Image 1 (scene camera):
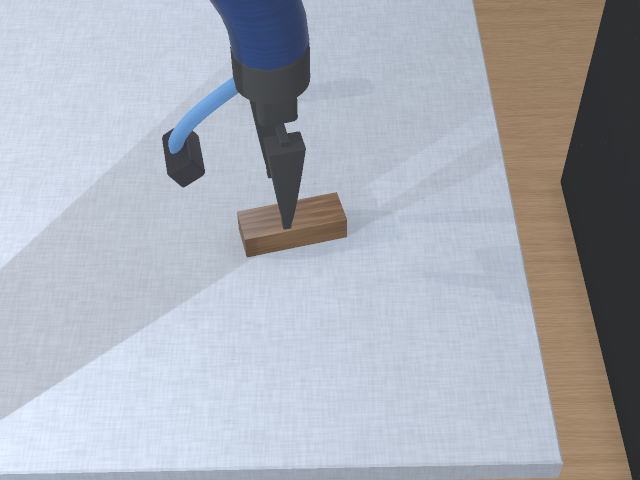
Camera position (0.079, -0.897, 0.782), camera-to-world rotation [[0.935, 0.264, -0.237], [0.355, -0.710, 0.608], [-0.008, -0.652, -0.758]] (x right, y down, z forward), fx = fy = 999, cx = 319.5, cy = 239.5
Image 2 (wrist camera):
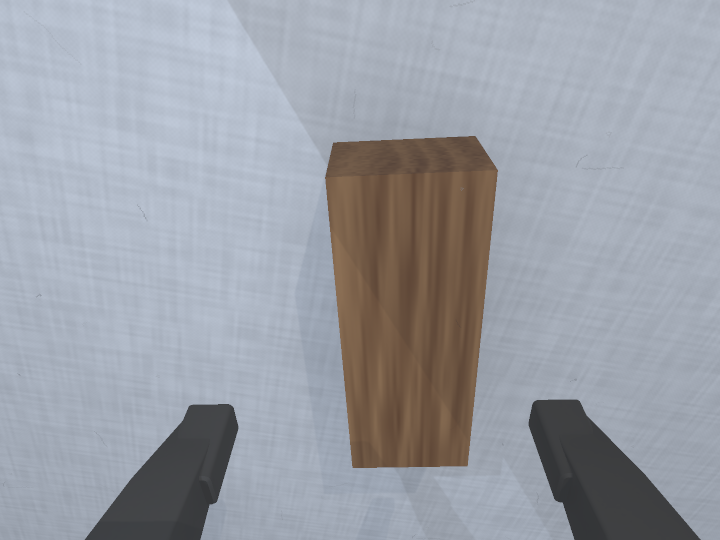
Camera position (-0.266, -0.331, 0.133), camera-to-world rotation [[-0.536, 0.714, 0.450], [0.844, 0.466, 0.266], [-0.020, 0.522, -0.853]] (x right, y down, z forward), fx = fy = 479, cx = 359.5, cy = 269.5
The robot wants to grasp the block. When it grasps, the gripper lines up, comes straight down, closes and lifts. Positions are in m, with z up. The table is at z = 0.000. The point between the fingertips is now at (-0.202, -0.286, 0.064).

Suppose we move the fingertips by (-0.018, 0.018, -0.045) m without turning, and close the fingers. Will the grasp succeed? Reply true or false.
false

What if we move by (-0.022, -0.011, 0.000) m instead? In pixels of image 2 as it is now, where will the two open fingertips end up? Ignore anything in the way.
(232, 323) and (569, 316)

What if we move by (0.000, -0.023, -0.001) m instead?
(131, 365) and (437, 360)

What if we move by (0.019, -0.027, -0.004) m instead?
(93, 402) and (368, 398)

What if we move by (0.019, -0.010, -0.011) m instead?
(175, 409) and (427, 405)

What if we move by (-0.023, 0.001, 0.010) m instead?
(282, 384) and (645, 379)

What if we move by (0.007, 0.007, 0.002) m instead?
(248, 453) and (531, 450)
